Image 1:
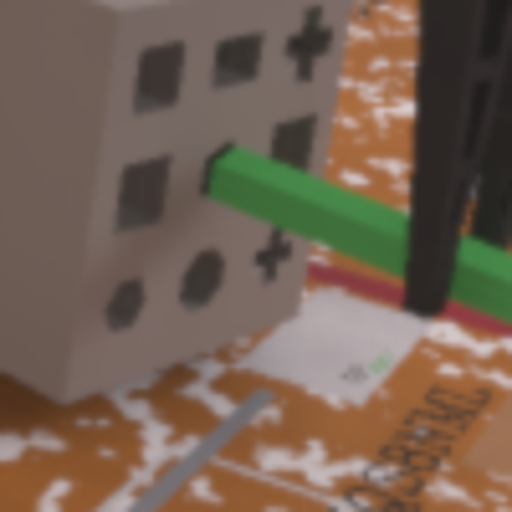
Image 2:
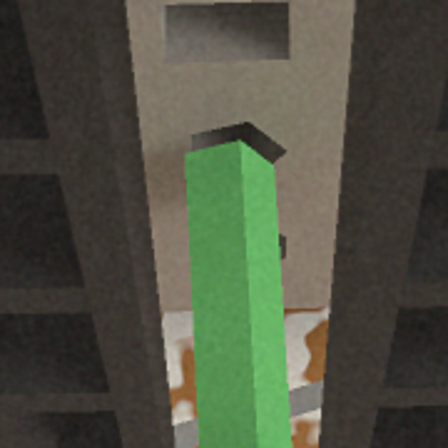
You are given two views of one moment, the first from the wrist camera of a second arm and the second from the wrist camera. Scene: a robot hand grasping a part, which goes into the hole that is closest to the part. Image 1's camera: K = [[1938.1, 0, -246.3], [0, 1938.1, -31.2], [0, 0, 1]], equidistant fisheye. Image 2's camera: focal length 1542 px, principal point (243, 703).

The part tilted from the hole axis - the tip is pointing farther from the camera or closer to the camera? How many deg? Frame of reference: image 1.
2° closer
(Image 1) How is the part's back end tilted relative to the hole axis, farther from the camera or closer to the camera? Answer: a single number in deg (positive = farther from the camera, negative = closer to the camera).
2
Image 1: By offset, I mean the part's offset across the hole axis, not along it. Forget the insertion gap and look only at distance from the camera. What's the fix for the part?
Move it away from the camera.
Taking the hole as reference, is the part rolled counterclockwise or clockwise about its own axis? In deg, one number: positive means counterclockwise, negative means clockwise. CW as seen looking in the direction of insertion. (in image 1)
-1
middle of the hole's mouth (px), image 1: (220, 172)
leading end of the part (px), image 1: (226, 175)
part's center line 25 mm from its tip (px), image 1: (341, 222)
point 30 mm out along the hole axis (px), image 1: (354, 230)
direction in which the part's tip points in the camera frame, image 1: [-0.63, -0.25, 0.73]
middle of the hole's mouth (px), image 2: (233, 153)
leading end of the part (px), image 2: (225, 168)
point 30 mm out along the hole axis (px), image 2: (236, 395)
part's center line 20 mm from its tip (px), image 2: (234, 328)
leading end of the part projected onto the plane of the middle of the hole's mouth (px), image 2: (225, 151)
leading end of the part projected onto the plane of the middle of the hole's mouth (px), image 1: (217, 171)
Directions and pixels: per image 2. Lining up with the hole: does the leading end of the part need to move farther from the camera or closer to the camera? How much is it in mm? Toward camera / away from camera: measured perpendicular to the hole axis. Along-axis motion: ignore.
0.3 mm farther
